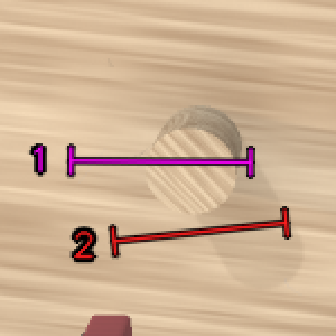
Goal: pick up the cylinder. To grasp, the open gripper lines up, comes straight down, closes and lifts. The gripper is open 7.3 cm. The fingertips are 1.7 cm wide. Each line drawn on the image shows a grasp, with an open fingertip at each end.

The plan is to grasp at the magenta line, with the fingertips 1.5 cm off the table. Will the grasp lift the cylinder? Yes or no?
Yes
